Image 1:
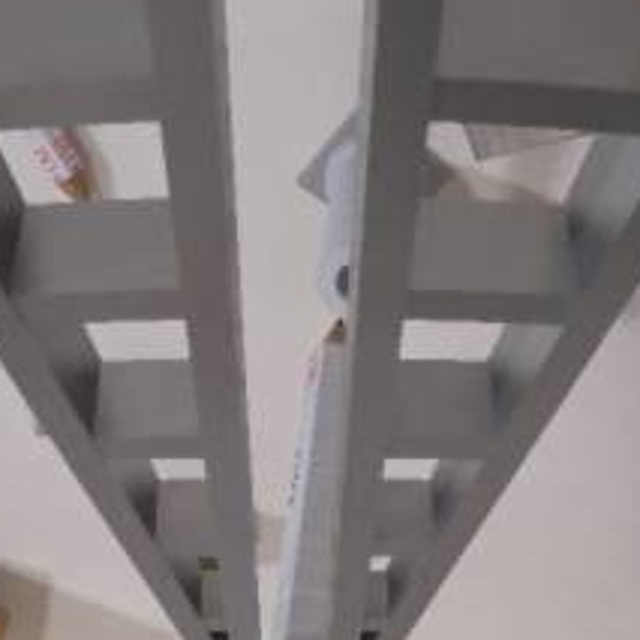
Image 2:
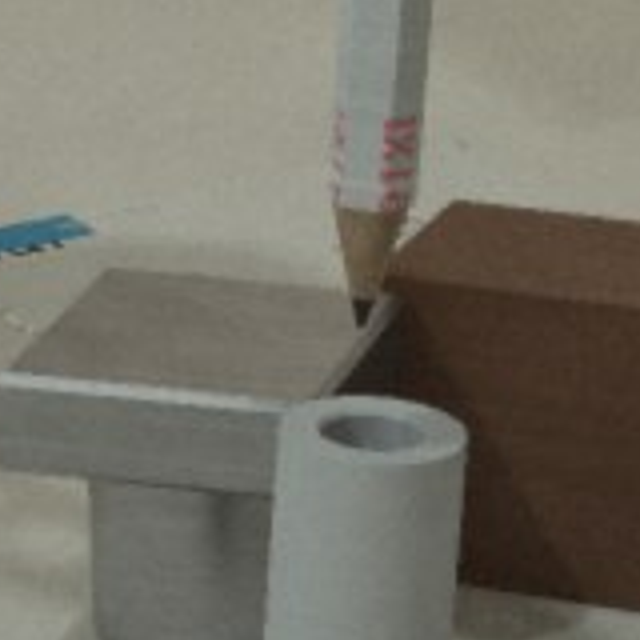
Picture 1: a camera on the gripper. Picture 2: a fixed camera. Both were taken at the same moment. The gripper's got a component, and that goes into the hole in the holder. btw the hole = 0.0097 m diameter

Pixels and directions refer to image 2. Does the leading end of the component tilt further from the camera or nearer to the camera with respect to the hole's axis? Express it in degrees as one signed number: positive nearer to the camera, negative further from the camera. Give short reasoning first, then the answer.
Leading end at (361, 326)
20 mm back along its center line: (377, 114)
If it were straight, that would be at (376, 115)
The difference has a component of 1.2 px further from the camera
At about 3.19 px/mm, that's 1.2 / 3.19 = 0.4 mm
Its back end leans asin(0.4 / 20) = 1° that way, so its leading end points nearer to the camera
So: 1
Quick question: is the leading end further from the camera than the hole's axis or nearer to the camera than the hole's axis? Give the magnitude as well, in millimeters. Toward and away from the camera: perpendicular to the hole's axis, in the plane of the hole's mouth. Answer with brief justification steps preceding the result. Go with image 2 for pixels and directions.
Image 2: leading end at (361, 326), hole at (373, 430)
Image 1: leading end at (340, 319), hole at (364, 285)
Let g be the gap along the axis, d the offset away from image 2's camera, and s the offset to the right in image 2
s ≈ -1.8 mm
In image 2 it looks 9.2 mm out along the axis: 0.93 g + 0.36 d = 9.2
In image 1 it looks 6.5 mm out along the axis: 0.55 g - 0.56 d + 0.62 s = 6.5
Solving: g = 11.0 mm, d = -2.8 mm
So: 2.8 mm nearer
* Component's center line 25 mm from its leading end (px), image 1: (329, 410)
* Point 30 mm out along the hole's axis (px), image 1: (351, 387)
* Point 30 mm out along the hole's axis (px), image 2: (396, 117)
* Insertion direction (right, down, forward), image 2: [-0.07, 0.97, 0.24]
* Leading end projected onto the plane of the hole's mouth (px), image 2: (352, 439)
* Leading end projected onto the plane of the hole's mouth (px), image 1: (345, 285)
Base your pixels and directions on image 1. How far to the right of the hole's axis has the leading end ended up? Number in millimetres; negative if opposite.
-3.3
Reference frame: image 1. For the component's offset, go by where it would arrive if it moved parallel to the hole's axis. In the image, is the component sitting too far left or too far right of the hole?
Left
